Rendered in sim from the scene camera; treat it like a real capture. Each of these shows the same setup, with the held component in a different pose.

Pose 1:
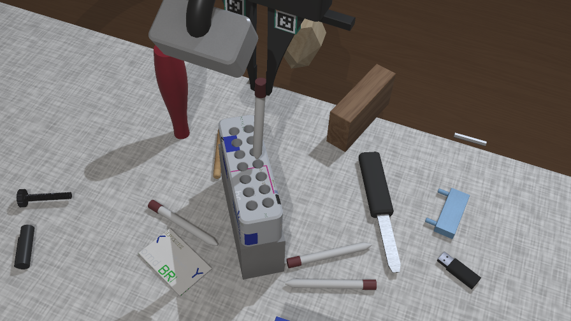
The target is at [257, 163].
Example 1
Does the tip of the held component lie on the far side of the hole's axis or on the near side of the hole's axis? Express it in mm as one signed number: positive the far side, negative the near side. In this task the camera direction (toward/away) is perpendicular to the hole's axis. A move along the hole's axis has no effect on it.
-1.3
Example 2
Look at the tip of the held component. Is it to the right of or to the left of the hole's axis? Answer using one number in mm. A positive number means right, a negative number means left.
-0.8
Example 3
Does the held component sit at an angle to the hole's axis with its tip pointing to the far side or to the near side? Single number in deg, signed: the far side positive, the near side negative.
-6.2
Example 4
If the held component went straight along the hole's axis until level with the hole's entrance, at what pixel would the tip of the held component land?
[257, 165]

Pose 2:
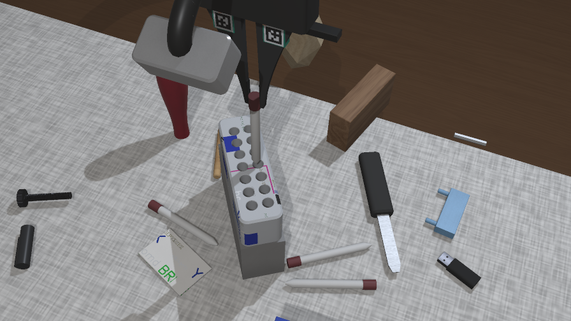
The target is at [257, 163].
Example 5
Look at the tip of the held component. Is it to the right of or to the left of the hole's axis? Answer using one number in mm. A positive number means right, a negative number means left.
-1.6
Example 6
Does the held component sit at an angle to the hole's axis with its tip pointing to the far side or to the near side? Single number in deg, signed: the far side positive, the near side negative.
0.0
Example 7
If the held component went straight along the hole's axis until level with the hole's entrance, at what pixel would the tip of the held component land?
[256, 163]

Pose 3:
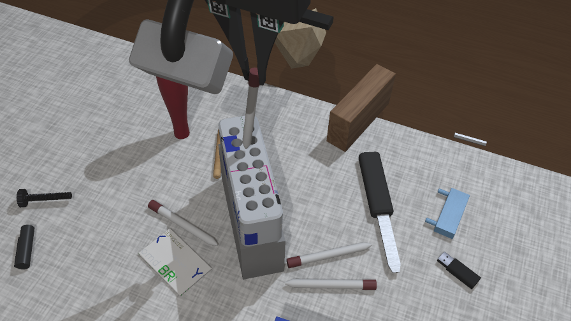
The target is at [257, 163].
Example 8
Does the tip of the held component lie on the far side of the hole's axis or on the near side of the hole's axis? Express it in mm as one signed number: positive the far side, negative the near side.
16.2
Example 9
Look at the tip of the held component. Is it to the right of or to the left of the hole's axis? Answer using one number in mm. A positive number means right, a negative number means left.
-10.5
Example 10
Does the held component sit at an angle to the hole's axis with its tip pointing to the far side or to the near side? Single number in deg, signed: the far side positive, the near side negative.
-7.0
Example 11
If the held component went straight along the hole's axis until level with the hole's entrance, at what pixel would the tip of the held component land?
[246, 150]

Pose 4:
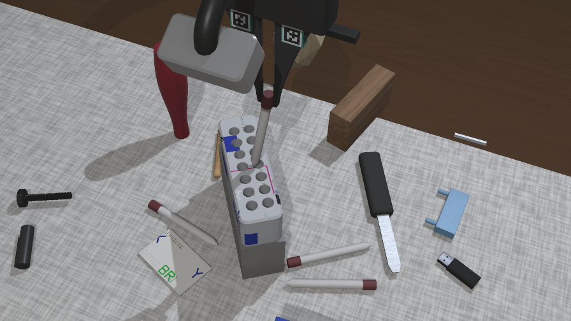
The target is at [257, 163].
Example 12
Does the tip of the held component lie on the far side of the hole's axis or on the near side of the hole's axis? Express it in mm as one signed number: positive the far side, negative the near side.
-1.6
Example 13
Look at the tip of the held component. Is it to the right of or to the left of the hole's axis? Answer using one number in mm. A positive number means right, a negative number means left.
-3.6
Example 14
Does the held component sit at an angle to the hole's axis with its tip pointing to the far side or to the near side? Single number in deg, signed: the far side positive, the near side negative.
-3.5
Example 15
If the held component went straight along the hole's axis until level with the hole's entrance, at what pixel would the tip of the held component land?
[254, 165]

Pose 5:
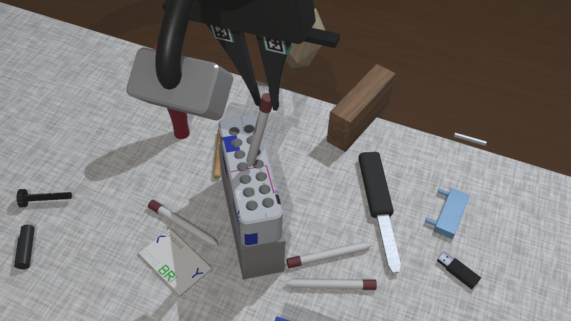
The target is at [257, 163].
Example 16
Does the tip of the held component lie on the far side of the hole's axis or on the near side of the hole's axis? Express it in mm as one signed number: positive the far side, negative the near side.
-3.9
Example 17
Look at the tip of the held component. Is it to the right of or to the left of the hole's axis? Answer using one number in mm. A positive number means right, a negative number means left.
-7.8
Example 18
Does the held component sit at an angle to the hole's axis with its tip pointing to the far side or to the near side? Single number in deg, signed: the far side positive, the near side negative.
-1.7
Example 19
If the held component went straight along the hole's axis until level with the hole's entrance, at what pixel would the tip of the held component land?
[249, 167]

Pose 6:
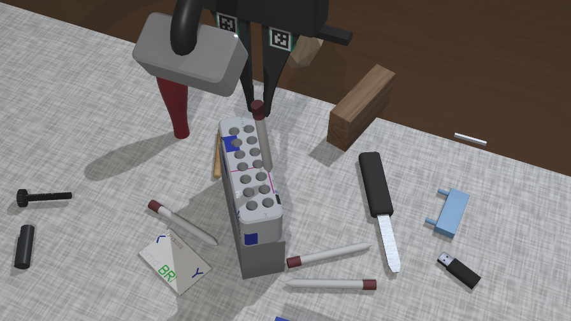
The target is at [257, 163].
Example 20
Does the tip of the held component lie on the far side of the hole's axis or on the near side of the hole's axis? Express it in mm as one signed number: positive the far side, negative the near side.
-17.8
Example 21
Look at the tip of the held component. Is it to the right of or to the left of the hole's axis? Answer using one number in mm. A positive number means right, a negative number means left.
10.0
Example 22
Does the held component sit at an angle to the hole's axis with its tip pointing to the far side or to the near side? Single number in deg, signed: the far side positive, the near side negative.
0.9
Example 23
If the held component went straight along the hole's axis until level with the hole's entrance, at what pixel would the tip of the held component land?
[269, 179]

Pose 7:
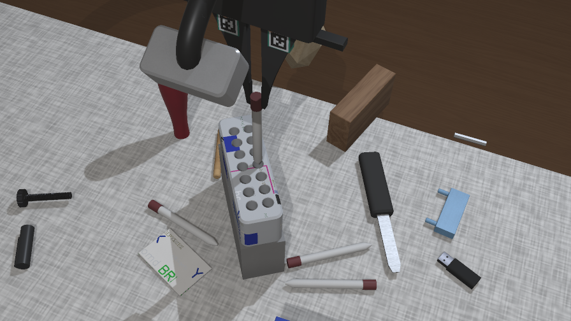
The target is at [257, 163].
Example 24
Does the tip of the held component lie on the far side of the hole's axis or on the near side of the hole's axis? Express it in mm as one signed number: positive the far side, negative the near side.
0.0
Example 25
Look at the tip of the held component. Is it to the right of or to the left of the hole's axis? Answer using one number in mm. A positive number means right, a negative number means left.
0.0
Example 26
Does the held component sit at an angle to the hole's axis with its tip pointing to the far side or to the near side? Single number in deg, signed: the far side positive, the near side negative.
0.0
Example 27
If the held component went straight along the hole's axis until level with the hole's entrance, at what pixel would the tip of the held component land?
[257, 163]

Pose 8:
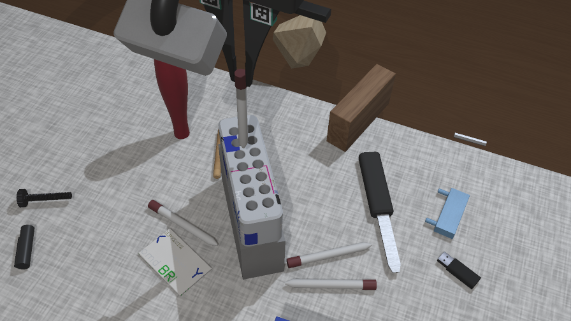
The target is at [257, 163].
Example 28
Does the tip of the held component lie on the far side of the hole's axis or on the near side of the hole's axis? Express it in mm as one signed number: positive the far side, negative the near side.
5.2
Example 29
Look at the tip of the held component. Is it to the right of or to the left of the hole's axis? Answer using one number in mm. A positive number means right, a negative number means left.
-12.4
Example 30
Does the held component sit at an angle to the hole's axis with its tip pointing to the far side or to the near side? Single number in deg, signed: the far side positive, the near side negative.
-2.3
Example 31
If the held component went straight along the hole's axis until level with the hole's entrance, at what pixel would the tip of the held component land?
[244, 159]
